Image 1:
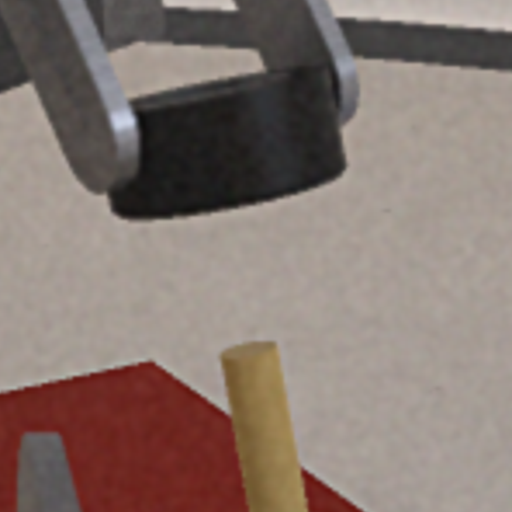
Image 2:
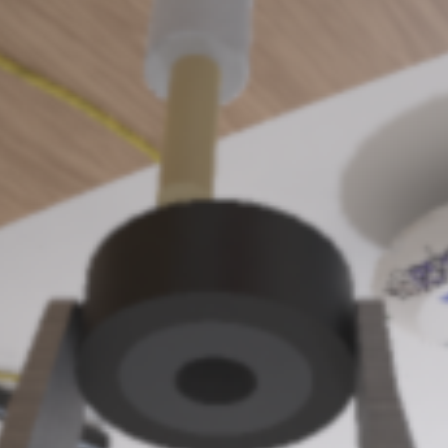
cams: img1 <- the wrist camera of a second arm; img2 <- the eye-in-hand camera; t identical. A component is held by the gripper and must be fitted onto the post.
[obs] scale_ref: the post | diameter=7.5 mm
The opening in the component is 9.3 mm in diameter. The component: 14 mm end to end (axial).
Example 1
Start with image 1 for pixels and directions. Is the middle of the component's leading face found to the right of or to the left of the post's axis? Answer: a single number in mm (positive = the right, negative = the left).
1.5

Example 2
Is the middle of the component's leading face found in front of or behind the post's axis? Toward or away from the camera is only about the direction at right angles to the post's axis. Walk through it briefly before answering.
Image 1: leading end at (229, 193), post at (248, 349)
Image 2: leading end at (219, 285), post at (184, 202)
Let g be the gap along the axis, d the offset away from image 1's camera, and s the offset to the right in image 1
s ≈ 1.5 mm
In image 1 it looks 20.2 mm out along the axis: 0.97 g + 0.23 d = 20.2
In image 2 it looks 9.2 mm out along the axis: 0.73 g - 0.62 d + 0.29 s = 9.2
Solving: g = 18.9 mm, d = 8.1 mm
Answer: Behind
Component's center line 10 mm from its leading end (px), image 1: (214, 117)
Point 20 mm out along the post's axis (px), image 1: (218, 194)
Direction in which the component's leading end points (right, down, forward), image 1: [0.22, 0.94, 0.28]
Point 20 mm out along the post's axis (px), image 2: (175, 325)
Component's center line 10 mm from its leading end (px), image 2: (216, 354)
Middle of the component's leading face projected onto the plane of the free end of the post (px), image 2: (225, 169)
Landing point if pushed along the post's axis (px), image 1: (257, 333)

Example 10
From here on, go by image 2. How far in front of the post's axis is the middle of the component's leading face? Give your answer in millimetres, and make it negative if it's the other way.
6.6

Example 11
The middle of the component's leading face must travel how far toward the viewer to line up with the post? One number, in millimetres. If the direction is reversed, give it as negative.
-6.6
